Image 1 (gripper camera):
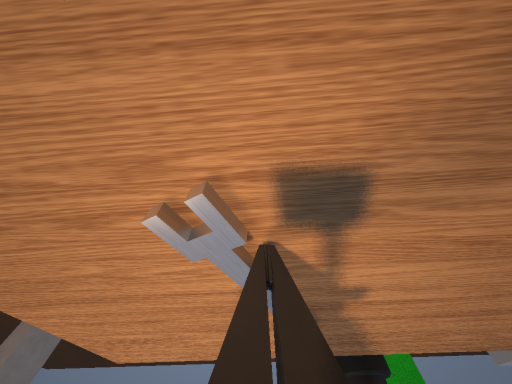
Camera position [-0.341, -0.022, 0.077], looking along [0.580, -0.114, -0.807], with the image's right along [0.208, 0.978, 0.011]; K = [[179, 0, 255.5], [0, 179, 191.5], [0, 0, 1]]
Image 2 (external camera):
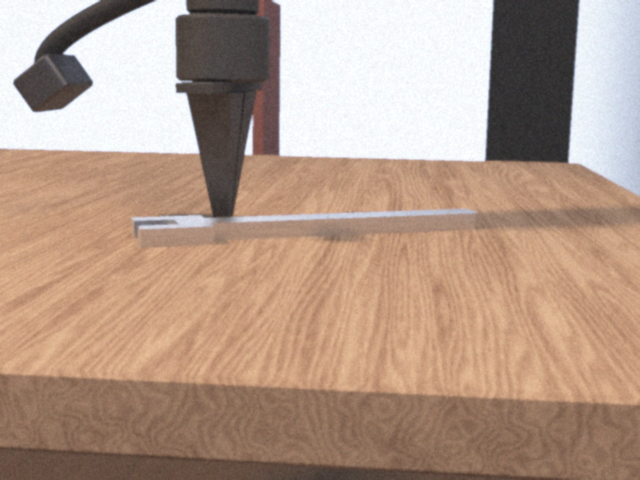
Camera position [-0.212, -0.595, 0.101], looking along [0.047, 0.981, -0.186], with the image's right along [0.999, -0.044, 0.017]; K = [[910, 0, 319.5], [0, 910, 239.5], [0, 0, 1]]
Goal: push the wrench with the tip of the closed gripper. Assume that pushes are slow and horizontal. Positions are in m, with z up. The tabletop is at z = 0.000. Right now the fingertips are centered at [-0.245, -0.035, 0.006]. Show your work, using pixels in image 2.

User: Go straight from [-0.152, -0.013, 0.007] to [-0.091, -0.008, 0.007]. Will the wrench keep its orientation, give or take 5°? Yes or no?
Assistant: Center of mass: [299, 225]
Path: [370, 215] to [460, 215]
Looking along the push, its line passes 0.030 m left of the center of mass.
The fingertip meets that side 79° from head-on, so it slides along it, and the force ends up near the center of mass.
Answer: Yes
